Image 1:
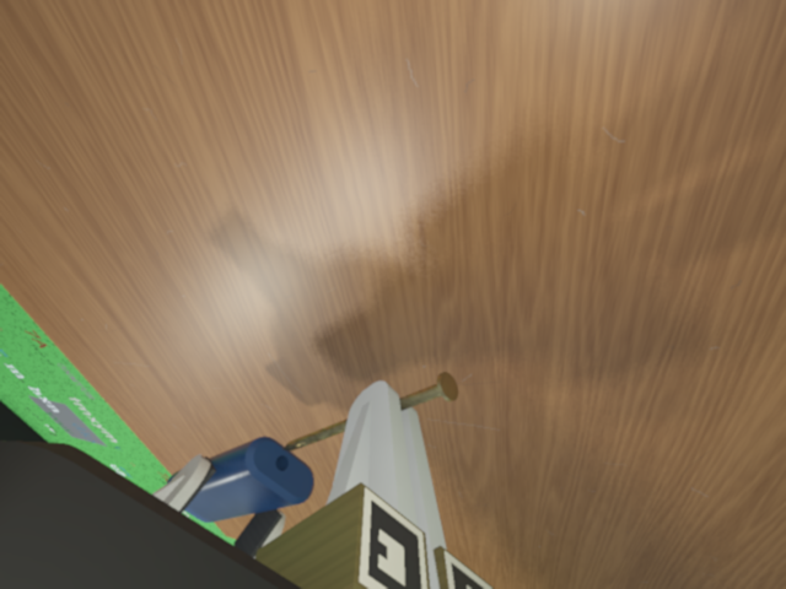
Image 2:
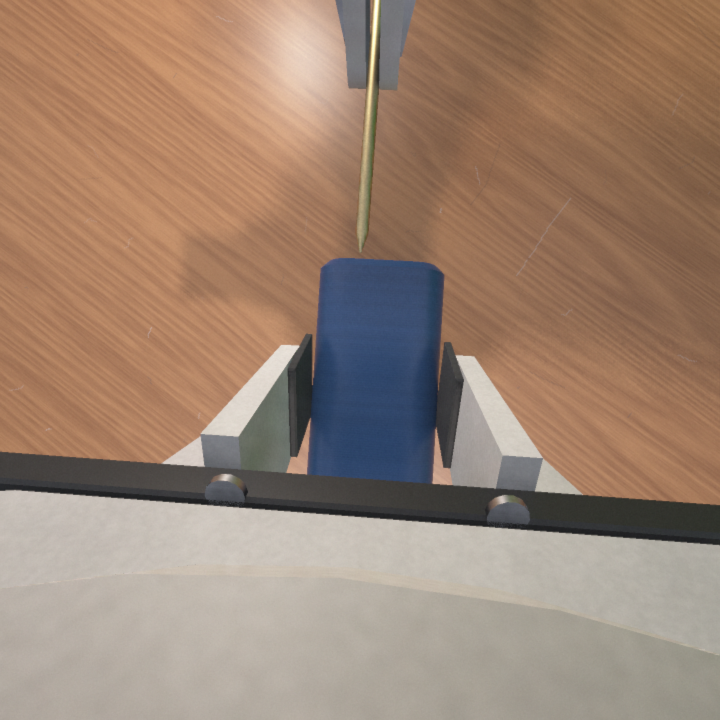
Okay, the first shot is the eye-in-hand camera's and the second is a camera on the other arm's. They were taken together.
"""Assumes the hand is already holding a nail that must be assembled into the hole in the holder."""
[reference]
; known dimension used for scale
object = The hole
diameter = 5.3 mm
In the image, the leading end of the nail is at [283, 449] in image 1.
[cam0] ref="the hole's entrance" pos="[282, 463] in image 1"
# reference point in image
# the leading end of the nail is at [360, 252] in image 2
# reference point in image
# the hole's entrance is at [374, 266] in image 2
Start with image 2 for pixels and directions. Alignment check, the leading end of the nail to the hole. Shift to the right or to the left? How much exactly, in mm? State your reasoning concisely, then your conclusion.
Tip at [360, 252], hole at [374, 266]
Gap along the axis ≈ 4.0 mm
Pushed straight in, it lands at [359, 267]
Its miss has a component of 15.2 px to the left
Scale that way ≈ 3.92 px/mm
Offset = 15.2 / 3.92 = 3.9 mm
So: Right, 3.9 mm
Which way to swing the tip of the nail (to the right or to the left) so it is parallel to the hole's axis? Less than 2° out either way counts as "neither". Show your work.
Tip at [360, 252]
50 mm back along its center line: [374, 67]
If it were straight, that would be at [372, 63]
The difference has a component of 1.8 px to the right
At about 3.8 px/mm, that's 1.8 / 3.8 = 0.5 mm
Its back end leans asin(0.5 / 50) = 1° that way, so its tip points to the left
So: neither
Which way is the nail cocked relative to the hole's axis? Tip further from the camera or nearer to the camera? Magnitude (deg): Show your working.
Tip at [360, 252]
50 mm back along its center line: [374, 67]
If it were straight, that would be at [372, 63]
The difference has a component of 3.7 px further from the camera
At about 2.69 px/mm, that's 3.7 / 2.69 = 1.4 mm
Its back end leans asin(1.4 / 50) = 2° that way, so its tip points nearer to the camera
So: Nearer, 2°
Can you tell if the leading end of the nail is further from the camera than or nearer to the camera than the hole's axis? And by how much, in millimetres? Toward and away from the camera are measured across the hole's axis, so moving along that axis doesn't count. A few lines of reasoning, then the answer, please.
Image 2: tip at [360, 252], hole at [374, 266]
Image 1: tip at [283, 449], hole at [282, 463]
Let g be the gap along the axis, d the offset away from image 2's camera, and s the offset to the right in image 2
s ≈ -3.9 mm
In image 2 it looks 3.3 mm out along the axis: 0.97 g - 0.24 d = 3.3
In image 1 it looks 1.3 mm out along the axis: 0.54 g + 0.59 d + 0.6 s = 1.3
Solving: g = 4.0 mm, d = 2.5 mm
So: Further, 2.5 mm
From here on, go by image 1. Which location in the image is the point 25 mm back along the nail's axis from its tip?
[326, 432]
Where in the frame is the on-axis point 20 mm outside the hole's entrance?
[315, 452]
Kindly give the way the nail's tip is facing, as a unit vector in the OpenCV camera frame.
[-0.72, 0.42, 0.55]
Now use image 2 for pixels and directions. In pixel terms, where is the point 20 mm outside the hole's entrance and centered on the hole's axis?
[379, 188]
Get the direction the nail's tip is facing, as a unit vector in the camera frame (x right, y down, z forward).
[-0.07, 1.00, -0.06]
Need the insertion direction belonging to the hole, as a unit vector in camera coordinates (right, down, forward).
[-0.06, 1.00, -0.03]
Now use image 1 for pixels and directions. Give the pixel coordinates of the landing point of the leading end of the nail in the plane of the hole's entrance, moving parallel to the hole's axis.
[277, 451]
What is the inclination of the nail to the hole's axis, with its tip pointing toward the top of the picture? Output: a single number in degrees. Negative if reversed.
-1
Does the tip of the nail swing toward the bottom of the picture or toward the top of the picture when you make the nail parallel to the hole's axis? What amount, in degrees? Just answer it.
Up, 1°
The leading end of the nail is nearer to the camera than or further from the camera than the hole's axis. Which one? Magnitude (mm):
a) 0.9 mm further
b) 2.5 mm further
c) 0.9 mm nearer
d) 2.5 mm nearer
c
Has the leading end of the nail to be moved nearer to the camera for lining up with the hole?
No
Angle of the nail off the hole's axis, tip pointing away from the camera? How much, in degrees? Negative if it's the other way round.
-2
